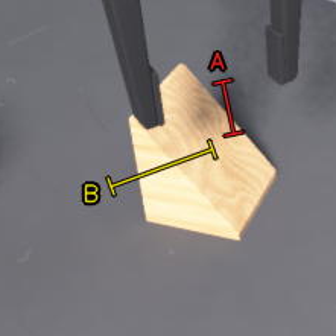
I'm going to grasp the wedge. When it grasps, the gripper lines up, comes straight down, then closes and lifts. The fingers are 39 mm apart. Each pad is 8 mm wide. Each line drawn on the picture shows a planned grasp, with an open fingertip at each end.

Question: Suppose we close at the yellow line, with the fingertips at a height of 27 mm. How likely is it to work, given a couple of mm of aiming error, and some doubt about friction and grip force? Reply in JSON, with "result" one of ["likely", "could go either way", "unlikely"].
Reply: {"result": "unlikely"}
